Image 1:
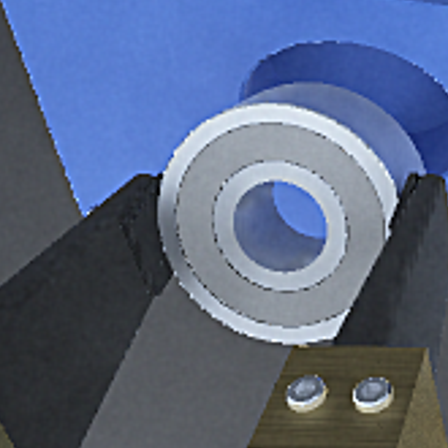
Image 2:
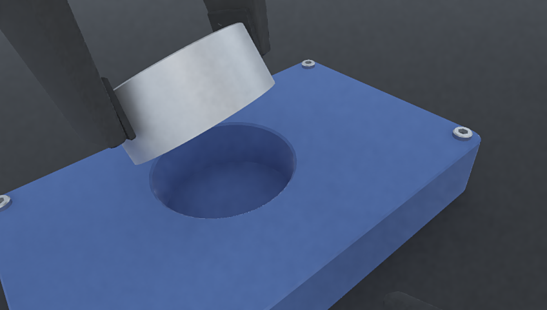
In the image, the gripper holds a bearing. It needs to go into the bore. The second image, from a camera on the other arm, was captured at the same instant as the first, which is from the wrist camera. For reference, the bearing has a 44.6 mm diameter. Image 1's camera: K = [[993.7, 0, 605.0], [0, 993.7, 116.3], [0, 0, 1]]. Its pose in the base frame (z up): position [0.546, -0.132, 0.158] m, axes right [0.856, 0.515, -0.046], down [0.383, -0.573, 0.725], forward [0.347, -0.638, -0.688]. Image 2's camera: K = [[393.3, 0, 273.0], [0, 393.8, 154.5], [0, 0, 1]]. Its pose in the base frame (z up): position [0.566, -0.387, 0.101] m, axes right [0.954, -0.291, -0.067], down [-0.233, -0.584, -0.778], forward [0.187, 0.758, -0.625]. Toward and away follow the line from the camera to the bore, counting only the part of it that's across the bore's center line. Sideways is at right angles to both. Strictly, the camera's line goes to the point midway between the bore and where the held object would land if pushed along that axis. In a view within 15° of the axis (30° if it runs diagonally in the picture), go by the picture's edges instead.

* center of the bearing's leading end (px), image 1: (316, 195)
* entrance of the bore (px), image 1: (354, 125)
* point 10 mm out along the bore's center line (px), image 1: (343, 162)
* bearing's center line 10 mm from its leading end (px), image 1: (296, 212)
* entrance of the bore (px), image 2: (223, 163)
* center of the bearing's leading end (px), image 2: (205, 121)
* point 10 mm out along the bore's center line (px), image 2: (218, 137)
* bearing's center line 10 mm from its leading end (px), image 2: (186, 90)
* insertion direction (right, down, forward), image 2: [0.07, 0.78, 0.63]
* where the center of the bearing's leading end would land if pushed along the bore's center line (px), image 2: (216, 170)
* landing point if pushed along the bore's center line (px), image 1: (337, 126)
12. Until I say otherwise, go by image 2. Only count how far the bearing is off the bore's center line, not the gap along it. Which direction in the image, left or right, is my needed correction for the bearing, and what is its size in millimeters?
Right, 2.6 mm
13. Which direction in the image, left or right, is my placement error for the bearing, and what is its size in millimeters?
Left, 2.6 mm
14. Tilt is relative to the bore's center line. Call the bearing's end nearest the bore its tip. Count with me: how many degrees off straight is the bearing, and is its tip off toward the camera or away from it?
27.4 degrees, toward the camera.
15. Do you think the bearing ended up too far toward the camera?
Yes
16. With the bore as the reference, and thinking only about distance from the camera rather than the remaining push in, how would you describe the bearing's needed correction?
Further from the camera
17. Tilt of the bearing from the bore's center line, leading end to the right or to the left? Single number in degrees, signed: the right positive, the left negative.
19.7
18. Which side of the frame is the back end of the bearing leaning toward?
Left
